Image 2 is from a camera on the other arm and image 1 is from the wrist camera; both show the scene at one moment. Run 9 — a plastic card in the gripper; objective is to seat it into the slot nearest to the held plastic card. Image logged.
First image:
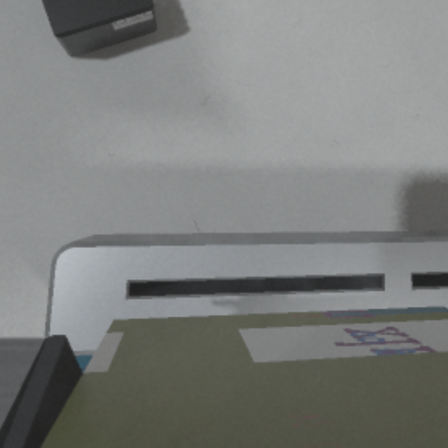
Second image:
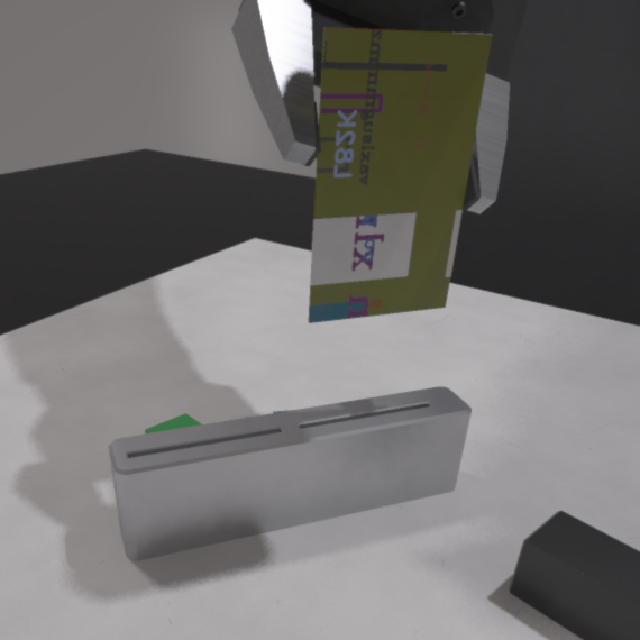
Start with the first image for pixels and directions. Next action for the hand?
It's lined up and straight, so guide it straight in.
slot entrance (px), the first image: x=261, y=285
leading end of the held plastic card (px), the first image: x=288, y=315
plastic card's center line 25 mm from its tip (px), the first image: x=318, y=345
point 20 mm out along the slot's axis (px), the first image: x=274, y=297
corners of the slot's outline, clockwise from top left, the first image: x=129, y=282, x=383, y=275, x=383, y=288, x=128, y=297
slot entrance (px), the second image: x=367, y=414
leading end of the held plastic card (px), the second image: x=379, y=314
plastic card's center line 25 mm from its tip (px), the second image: x=387, y=244
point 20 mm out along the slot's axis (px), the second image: x=372, y=368
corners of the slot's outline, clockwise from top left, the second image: x=298, y=423, x=427, y=402, x=431, y=405, x=301, y=427
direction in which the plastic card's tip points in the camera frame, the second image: [-0.04, 0.84, 0.54]
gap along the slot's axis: 41 mm
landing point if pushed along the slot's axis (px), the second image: x=367, y=414
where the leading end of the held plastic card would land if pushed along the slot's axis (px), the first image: x=259, y=286
